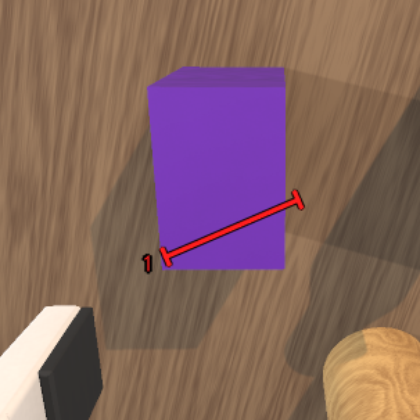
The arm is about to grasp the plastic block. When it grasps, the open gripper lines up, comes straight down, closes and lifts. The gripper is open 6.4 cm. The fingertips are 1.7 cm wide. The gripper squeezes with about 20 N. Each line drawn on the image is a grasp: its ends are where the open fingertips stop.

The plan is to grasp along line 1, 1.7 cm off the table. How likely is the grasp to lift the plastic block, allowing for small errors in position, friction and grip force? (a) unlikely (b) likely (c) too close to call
a
